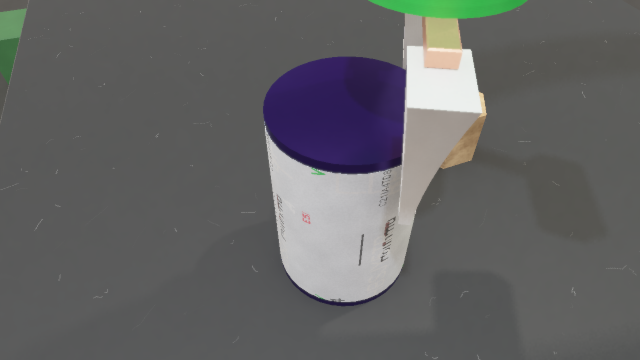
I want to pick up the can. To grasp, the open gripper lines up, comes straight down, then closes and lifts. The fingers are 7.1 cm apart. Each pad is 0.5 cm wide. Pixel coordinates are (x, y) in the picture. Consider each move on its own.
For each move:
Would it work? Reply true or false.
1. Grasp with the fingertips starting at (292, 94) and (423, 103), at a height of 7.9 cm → false
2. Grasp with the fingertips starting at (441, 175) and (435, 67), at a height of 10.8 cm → false
